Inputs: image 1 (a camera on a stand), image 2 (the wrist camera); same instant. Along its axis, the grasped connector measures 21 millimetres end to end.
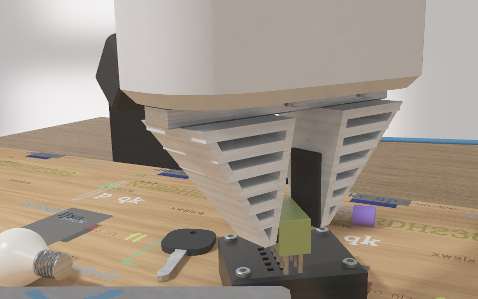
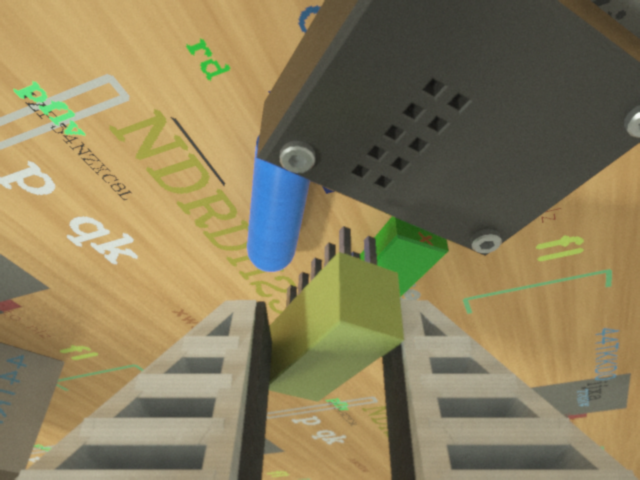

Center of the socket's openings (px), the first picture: (271, 258)
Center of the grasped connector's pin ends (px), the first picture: (285, 260)
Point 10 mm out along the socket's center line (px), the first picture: (271, 236)
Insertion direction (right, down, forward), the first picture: [0.02, 0.98, 0.22]
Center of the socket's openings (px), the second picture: (406, 140)
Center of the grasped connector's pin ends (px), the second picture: (328, 264)
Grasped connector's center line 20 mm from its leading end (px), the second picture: (327, 363)
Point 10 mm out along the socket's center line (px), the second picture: (412, 181)
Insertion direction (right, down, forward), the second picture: [0.00, -0.76, 0.65]
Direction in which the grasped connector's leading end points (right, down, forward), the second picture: [0.01, -0.76, 0.65]
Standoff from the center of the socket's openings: 10.5 mm
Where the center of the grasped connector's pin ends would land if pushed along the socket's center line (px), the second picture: (328, 222)
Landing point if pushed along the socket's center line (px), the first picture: (285, 286)
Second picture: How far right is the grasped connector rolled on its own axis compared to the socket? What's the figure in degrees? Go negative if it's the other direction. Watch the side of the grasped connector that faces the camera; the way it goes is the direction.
-1
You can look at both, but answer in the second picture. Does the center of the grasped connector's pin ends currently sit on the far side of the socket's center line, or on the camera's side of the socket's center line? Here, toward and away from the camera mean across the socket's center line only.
Far side
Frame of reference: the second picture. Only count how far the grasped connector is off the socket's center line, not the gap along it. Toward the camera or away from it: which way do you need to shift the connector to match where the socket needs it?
Toward
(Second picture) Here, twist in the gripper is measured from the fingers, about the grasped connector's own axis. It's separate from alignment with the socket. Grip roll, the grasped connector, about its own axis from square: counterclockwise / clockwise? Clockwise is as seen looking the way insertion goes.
Clockwise
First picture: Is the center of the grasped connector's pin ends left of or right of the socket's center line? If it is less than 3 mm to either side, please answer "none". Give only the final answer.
Right
